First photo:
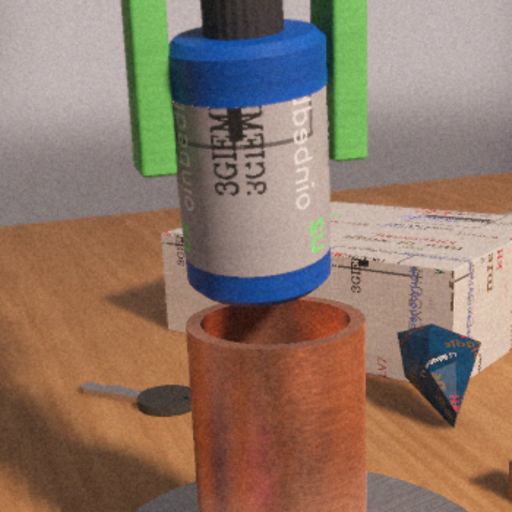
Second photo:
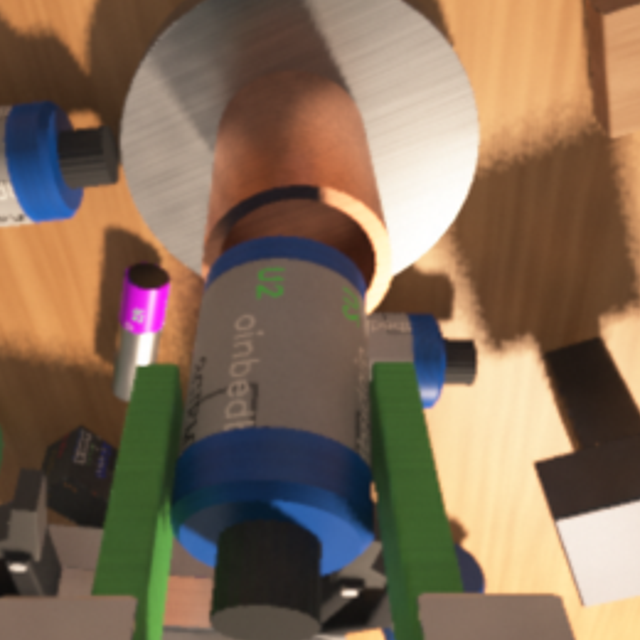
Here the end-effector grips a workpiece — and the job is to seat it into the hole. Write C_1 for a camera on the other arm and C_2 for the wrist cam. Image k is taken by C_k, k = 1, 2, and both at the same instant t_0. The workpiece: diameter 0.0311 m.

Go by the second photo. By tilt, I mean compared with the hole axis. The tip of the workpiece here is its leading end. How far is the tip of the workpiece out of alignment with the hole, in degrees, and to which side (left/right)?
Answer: 4 degrees, right
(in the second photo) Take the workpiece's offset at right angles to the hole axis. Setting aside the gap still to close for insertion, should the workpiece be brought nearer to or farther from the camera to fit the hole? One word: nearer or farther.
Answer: farther
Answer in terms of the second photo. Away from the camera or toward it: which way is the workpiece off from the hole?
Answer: toward
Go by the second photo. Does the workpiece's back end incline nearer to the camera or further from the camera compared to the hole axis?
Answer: Further
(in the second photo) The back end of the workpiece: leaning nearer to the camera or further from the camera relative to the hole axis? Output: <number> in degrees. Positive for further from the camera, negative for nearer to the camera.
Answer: 10
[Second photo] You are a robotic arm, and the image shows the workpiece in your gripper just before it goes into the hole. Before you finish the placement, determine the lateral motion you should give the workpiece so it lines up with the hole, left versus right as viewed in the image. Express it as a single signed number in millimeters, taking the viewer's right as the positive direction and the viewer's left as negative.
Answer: +2.5 mm
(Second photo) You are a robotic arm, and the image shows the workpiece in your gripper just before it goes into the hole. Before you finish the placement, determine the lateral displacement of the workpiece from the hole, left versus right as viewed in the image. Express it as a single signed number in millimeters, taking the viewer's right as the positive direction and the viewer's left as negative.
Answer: -2.5 mm
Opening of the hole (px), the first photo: (274, 320)
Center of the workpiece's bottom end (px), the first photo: (259, 279)
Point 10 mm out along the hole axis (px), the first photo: (273, 276)
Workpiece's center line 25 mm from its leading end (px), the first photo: (252, 168)
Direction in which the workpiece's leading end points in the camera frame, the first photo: [0.09, 0.88, 0.47]
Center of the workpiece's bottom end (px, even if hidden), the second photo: (285, 287)
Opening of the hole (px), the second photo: (297, 268)
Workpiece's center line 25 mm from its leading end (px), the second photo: (278, 393)
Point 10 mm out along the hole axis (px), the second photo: (298, 298)
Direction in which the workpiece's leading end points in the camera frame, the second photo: [0.06, -0.75, 0.66]
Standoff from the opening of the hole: 9.1 mm
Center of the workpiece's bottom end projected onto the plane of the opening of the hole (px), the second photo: (284, 260)
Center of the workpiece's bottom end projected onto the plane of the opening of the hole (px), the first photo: (260, 318)
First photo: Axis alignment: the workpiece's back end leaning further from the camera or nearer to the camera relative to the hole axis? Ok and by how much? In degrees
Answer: 10° nearer
